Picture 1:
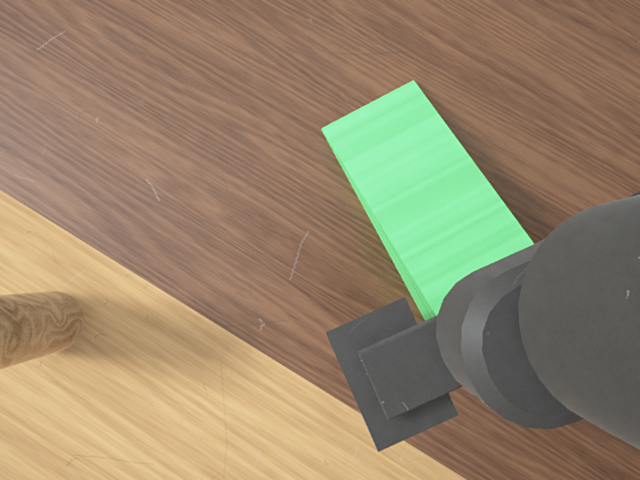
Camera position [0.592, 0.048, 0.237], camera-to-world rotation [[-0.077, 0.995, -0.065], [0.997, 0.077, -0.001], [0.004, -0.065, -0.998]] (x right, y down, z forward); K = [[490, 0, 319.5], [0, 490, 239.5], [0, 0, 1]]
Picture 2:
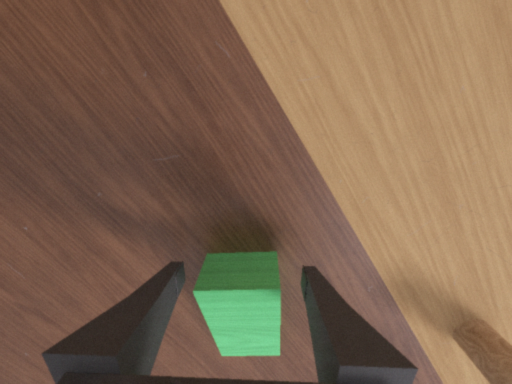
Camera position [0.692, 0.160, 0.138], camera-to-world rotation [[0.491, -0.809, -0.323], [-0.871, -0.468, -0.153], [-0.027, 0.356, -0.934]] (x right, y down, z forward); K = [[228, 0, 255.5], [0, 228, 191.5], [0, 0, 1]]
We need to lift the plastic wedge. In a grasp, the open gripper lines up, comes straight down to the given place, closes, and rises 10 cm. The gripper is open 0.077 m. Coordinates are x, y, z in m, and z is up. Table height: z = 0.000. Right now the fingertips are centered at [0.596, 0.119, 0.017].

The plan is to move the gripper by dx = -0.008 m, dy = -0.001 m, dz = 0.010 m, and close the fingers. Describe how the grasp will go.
It's held firmly, and lifts cleanly.

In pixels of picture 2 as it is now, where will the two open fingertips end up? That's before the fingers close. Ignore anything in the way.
[176, 291] and [298, 295]
